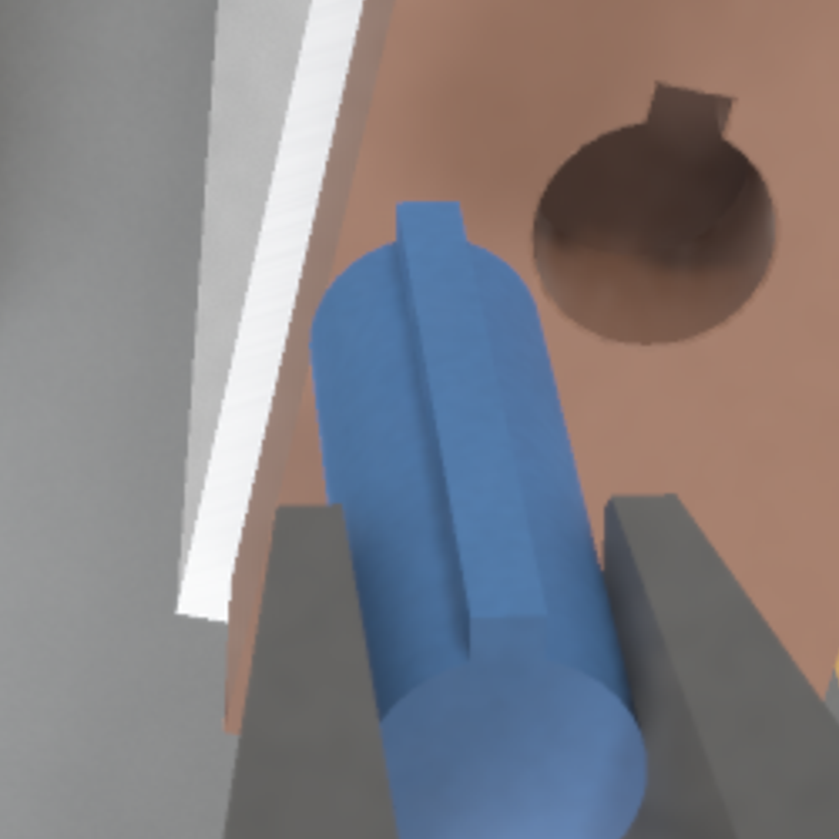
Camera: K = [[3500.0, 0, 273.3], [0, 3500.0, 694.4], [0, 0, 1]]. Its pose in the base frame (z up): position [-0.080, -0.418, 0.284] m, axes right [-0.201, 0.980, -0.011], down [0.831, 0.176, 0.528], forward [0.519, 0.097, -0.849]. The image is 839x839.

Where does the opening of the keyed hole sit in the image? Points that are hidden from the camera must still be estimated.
(654, 237)
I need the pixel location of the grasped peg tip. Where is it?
(425, 343)
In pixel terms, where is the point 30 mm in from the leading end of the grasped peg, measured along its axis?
(492, 717)
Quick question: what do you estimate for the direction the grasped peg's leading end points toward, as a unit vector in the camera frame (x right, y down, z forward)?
[-0.04, -0.54, 0.84]
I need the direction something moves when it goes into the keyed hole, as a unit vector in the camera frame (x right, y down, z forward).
[0.01, -0.53, 0.85]
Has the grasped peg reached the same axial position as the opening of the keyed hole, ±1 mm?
No
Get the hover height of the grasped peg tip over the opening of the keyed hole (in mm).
8.6 mm
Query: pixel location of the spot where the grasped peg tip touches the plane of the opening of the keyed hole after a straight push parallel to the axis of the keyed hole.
(420, 259)
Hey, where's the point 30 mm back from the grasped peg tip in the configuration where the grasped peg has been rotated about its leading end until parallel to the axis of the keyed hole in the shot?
(447, 711)
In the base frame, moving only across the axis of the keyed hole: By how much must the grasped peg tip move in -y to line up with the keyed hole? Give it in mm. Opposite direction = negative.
-10.1
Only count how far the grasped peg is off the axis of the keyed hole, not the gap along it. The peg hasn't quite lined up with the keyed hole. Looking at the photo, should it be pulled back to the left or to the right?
It should be pulled back to the right.
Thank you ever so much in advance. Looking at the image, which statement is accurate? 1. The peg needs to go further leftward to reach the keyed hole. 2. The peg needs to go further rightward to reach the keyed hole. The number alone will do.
2
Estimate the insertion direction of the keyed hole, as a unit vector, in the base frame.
[0.00, 0.00, -1.00]
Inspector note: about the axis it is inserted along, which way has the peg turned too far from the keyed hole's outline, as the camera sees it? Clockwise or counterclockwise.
counterclockwise
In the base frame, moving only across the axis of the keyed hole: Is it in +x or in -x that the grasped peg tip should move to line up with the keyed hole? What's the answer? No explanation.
-x
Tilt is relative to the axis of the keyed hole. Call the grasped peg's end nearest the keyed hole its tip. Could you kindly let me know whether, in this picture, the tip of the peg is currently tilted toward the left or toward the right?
The tip is tilted toward the left.
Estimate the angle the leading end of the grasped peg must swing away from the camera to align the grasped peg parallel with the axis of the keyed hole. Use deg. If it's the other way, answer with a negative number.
+1
